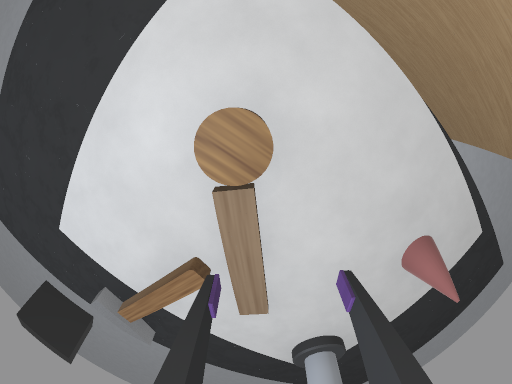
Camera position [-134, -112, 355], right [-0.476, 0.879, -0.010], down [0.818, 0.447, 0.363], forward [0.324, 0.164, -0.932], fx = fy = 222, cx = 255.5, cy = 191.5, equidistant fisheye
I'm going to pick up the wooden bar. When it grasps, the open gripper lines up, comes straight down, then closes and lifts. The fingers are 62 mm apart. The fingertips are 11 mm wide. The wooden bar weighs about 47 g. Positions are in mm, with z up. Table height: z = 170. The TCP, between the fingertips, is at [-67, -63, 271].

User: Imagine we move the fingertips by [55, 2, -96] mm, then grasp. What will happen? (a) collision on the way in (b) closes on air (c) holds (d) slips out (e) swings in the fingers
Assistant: c

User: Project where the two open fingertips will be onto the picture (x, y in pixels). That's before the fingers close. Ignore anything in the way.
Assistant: [214, 248] and [276, 248]

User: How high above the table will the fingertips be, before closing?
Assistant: 5 mm
